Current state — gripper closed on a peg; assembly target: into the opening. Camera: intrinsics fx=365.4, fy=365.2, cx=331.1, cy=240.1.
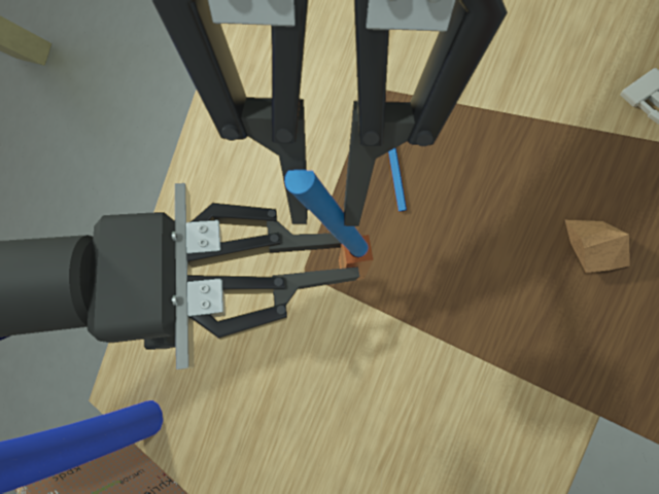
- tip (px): (359, 247)
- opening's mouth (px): (357, 248)
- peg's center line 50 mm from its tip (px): (333, 217)
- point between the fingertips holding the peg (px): (325, 215)
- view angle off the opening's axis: 18°
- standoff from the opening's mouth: 9.7 mm
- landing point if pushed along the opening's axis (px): (357, 253)
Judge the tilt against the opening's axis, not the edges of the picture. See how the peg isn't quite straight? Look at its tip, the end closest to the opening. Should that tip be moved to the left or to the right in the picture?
Left
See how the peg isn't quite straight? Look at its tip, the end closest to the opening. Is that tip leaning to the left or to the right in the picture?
Right
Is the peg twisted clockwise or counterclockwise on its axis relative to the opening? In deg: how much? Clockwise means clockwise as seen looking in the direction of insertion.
clockwise, 15°
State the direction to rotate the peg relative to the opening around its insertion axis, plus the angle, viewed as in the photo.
counterclockwise, 15°
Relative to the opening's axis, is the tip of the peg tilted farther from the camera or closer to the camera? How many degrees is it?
farther, 8°
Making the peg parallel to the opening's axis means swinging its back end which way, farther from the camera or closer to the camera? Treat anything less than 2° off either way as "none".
farther
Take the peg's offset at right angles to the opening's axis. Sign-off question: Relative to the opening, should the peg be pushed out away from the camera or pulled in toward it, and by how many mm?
Out away from the camera, 2.4 mm
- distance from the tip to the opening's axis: 2.4 mm
